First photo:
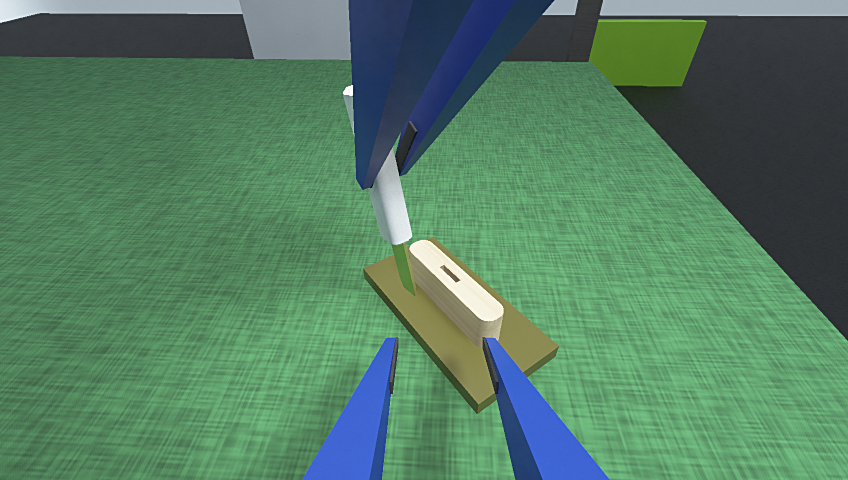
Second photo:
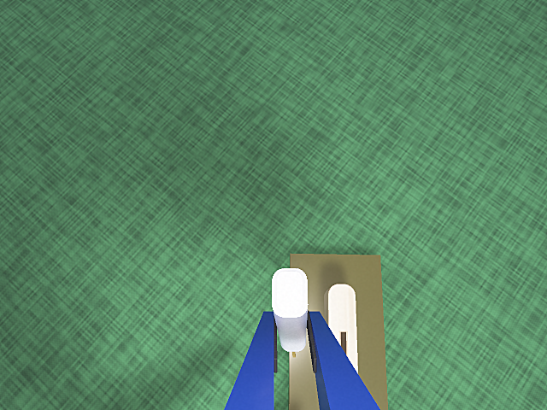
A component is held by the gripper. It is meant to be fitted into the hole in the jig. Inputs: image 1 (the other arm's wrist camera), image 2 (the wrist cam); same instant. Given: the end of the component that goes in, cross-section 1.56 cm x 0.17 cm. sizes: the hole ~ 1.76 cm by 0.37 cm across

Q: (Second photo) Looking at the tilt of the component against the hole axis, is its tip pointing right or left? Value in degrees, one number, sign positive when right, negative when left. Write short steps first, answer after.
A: Tip at [294, 346]
50 mm back along its center line: [292, 329]
If it were straight, that would be at [298, 349]
The difference has a component of 5.5 px left
At about 1.96 px/mm, that's 5.5 / 1.96 = 2.8 mm
Its rear end leans asin(2.8 / 50) = 3° that way, so its tip points right
Answer: 3

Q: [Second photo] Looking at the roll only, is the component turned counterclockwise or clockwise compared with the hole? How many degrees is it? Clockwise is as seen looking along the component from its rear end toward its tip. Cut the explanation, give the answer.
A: 1° counterclockwise

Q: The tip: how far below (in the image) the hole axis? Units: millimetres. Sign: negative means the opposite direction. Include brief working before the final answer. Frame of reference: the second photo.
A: Tip at [294, 346], hole at [343, 346]
Gap along the axis ≈ 1.5 mm
Pushed straight in, it lands at [294, 346]
Its miss has a component of 0.4 px up in the image
Scale that way ≈ 1.69 px/mm
Offset = 0.4 / 1.69 = 0.2 mm
Answer: -0.2

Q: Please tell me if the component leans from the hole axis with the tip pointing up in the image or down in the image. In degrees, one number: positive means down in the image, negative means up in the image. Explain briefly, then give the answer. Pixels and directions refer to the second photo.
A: Tip at [294, 346]
50 mm back along its center line: [292, 329]
If it were straight, that would be at [298, 349]
The difference has a component of 20.4 px up in the image
At about 2.05 px/mm, that's 20.4 / 2.05 = 10.0 mm
Its rear end leans asin(10.0 / 50) = 12° that way, so its tip points down in the image
Answer: 12

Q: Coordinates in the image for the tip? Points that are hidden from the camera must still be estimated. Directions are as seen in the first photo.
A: [410, 291]

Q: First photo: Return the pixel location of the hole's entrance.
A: [449, 272]

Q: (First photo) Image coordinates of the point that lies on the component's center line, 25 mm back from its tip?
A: [401, 258]

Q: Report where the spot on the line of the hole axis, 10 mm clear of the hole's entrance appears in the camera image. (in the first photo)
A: [450, 261]

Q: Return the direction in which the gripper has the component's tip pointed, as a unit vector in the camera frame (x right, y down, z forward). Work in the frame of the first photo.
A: [0.17, 0.84, 0.52]

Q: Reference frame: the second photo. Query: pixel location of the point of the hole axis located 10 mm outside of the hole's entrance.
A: [346, 347]

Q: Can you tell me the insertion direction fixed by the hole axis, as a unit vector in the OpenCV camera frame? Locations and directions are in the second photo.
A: [0.00, 0.28, 0.96]

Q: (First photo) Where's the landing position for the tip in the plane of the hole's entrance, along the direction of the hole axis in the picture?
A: [410, 293]

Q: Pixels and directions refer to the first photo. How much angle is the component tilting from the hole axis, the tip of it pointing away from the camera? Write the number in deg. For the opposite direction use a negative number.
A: -7
